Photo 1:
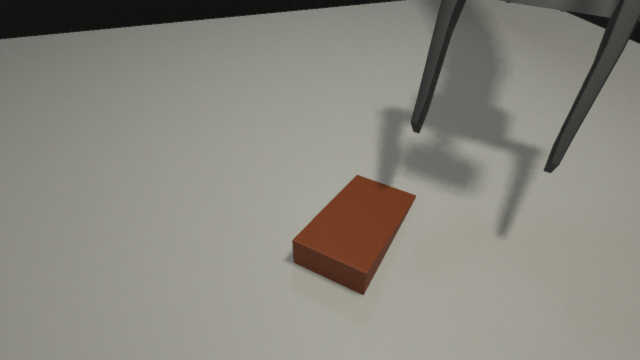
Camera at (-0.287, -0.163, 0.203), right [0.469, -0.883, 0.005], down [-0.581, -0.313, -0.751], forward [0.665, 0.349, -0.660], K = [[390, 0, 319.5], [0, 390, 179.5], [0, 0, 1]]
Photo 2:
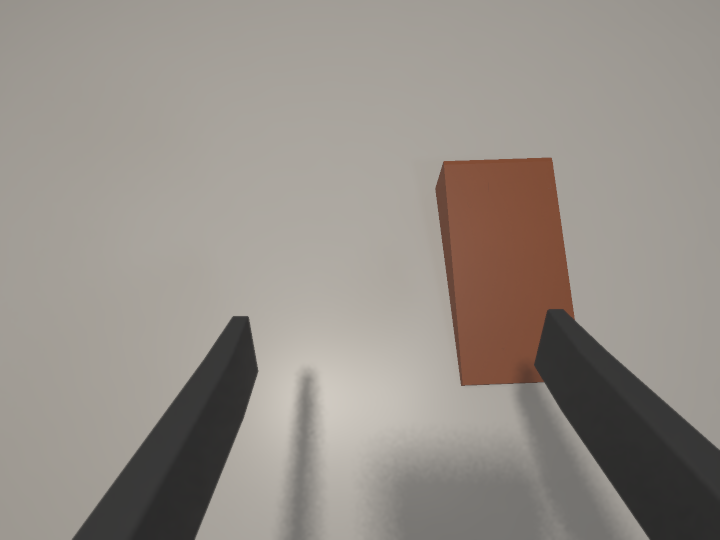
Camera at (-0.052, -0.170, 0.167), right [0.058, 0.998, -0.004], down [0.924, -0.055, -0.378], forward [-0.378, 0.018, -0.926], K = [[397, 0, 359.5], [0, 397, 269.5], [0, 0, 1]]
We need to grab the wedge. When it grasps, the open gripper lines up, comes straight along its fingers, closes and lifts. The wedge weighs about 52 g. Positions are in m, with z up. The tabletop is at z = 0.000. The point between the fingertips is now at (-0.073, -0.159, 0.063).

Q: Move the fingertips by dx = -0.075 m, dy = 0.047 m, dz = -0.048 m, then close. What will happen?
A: It's held firmly, and lifts cleanly.

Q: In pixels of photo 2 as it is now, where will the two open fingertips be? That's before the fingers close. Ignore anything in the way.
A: (393, 195) and (561, 192)

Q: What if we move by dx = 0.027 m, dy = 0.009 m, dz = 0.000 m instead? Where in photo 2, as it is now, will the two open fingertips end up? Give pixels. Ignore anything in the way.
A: (286, 454) and (602, 446)

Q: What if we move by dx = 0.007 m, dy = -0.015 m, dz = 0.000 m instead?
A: (195, 374) and (490, 367)
